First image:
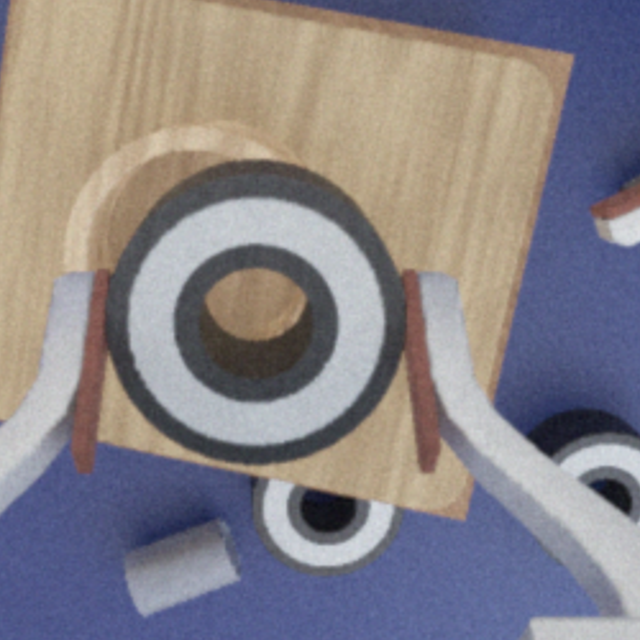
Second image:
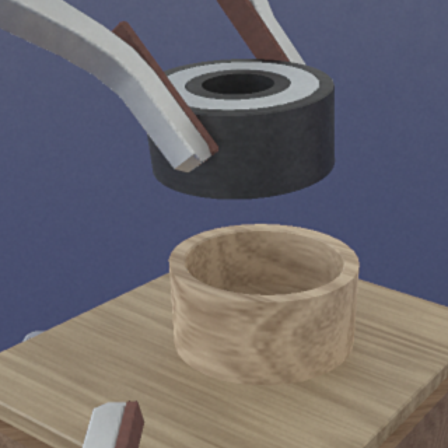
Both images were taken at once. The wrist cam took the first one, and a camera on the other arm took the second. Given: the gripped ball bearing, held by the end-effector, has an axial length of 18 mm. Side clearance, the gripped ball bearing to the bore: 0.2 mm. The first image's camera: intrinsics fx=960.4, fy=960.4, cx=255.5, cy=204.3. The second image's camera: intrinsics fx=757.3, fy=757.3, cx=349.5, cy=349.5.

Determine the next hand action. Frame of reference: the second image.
Tilt the gripped ball bearing's tail end 4 degrees right and 4 degrees to the far side, pivoting on its leading end. Move the gripped ball bearing 4.9 mm right and 13.6 mm to the far side. Then push it straight in.
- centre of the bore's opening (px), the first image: (194, 260)
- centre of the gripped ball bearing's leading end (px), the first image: (255, 291)
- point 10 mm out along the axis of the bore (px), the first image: (185, 272)
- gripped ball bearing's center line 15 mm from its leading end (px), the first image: (255, 319)
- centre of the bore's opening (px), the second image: (265, 259)
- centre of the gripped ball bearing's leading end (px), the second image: (244, 162)
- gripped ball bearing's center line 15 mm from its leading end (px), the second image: (239, 95)
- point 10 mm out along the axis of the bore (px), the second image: (265, 223)
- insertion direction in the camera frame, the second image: [-0.06, 0.86, 0.51]
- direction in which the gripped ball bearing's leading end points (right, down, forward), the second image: [0.00, 0.82, 0.58]
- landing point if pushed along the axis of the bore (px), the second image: (246, 281)
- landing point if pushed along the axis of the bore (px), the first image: (271, 252)
